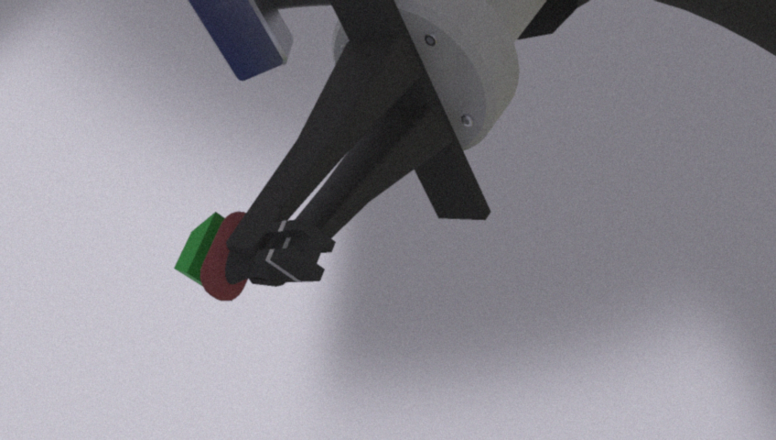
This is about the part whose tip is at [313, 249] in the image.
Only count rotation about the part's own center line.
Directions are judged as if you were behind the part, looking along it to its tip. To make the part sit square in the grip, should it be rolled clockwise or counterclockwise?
Counterclockwise
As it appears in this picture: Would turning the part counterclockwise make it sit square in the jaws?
No
